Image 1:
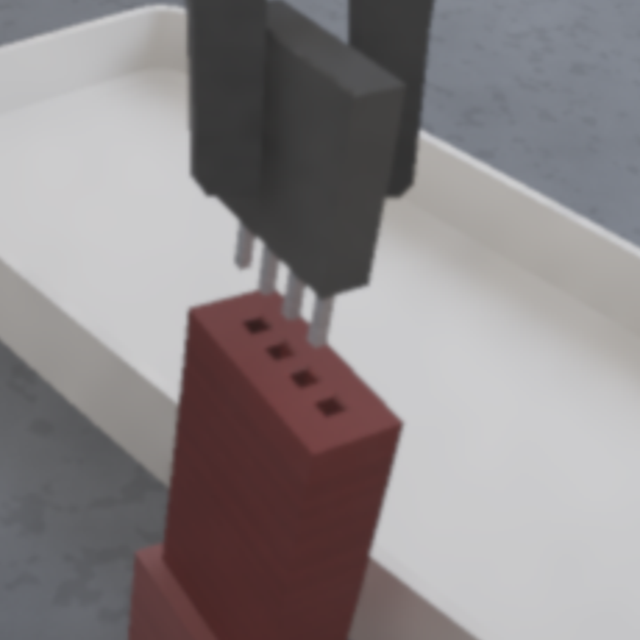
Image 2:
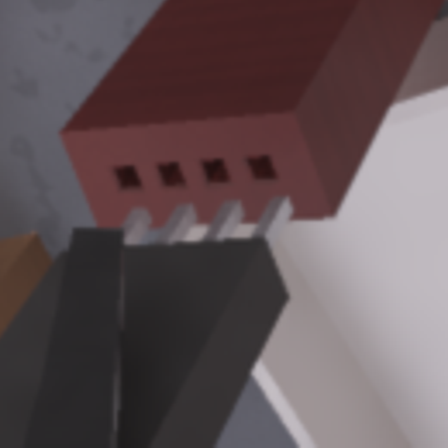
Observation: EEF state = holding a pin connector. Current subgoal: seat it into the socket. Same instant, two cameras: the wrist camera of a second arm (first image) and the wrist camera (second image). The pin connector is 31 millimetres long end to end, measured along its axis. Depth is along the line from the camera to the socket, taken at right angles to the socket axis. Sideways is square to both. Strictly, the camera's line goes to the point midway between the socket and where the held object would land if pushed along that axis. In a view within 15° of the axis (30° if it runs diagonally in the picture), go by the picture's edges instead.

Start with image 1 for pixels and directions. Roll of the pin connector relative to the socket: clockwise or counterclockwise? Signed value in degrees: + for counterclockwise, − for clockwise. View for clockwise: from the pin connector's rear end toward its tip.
1
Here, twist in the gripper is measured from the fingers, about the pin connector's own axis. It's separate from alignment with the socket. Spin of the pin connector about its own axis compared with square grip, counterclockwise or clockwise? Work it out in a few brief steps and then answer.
Across its tip, its midline runs from (272, 304) to (284, 300)
Square in the fingers, that would run from (271, 302) to (285, 302)
So it's rolled about 23° counterclockwise
Answer: counterclockwise
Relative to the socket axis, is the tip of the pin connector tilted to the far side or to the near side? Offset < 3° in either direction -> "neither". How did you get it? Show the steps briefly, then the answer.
Tip at (278, 302)
30 mm back along its center line: (313, 53)
If it were straight, that would be at (313, 53)
The difference has a component of 0.2 px to the far side
At about 4.26 px/mm, that's 0.2 / 4.26 = 0.0 mm
Its rear end leans asin(0.0 / 30) = 0° that way
Answer: neither
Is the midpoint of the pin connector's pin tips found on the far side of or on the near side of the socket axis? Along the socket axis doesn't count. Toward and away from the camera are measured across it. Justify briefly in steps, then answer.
Image 1: tip at (278, 302), socket at (291, 362)
Image 2: tip at (210, 209), socket at (192, 174)
Let g be the gap along the axis, d the offset away from image 1's camera, and s the offset to the right in image 1
s ≈ -2.4 mm
In image 1 it looks 6.3 mm out along the axis: 0.78 g + 0.62 d + 0.01 s = 6.3
In image 2 it looks 3.2 mm across the axis (right is positive): 0.98 d + 0.19 s = 3.2
Solving: g = 5.1 mm, d = 3.7 mm
Answer: far side
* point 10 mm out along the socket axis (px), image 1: (303, 288)
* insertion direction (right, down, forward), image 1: [-0.06, 0.87, 0.49]
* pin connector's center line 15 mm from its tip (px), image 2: (139, 327)
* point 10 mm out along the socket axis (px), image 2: (146, 244)
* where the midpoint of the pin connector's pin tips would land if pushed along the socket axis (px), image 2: (232, 174)
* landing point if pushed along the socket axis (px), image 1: (273, 339)
